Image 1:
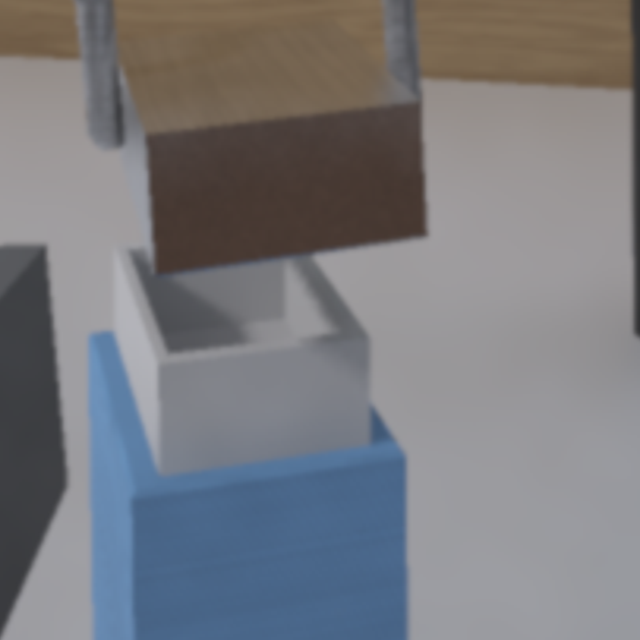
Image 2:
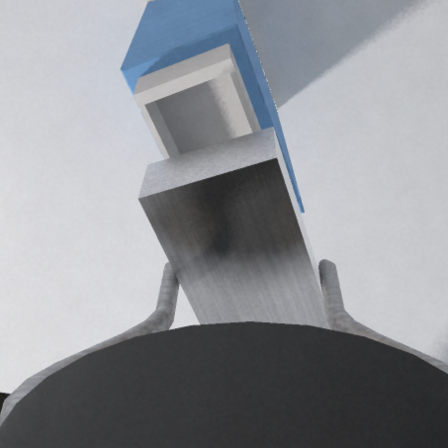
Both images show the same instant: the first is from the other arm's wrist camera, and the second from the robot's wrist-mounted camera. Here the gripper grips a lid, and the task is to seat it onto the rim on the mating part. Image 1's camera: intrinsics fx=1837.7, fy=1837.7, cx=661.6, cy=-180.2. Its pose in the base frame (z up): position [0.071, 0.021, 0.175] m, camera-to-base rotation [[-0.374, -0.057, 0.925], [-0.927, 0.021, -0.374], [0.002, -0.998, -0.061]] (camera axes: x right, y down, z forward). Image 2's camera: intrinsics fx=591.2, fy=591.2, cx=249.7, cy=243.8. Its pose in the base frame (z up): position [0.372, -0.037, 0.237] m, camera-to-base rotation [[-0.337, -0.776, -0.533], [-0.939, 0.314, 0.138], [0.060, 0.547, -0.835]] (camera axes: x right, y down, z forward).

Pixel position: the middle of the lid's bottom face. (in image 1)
(259, 193)
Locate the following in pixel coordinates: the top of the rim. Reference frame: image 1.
(232, 287)
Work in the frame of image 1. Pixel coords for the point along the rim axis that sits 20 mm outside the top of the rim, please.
(230, 135)
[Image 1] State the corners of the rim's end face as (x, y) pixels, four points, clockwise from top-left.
(114, 244), (290, 226), (370, 337), (157, 364)
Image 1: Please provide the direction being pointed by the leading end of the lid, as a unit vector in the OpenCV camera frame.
[0.04, 1.00, 0.08]
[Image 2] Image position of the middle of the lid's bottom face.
(247, 243)
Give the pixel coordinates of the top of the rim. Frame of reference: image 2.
(220, 168)
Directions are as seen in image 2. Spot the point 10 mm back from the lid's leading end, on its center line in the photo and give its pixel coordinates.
(248, 268)
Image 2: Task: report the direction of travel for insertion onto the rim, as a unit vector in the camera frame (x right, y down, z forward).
[-0.06, -0.55, 0.83]
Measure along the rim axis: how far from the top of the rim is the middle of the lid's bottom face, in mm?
15.7 mm
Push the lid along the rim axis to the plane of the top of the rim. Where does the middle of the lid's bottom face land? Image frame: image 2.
(244, 211)
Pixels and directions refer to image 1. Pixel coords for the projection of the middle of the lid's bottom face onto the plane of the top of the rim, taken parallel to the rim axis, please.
(261, 320)
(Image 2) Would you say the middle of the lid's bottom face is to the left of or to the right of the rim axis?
Right
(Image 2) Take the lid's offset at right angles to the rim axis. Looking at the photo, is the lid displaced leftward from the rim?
No
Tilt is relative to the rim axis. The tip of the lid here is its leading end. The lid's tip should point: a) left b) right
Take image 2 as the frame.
a
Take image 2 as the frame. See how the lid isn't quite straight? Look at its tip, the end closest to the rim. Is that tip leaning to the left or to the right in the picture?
Right
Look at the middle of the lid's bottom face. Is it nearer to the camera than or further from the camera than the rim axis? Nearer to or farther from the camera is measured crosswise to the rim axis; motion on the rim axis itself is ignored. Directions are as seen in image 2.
Further
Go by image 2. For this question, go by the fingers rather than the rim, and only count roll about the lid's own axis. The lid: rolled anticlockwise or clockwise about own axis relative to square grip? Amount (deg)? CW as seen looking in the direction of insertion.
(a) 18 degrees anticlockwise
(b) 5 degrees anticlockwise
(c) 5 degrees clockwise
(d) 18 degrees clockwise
a
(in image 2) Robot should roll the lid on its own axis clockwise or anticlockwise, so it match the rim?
anticlockwise
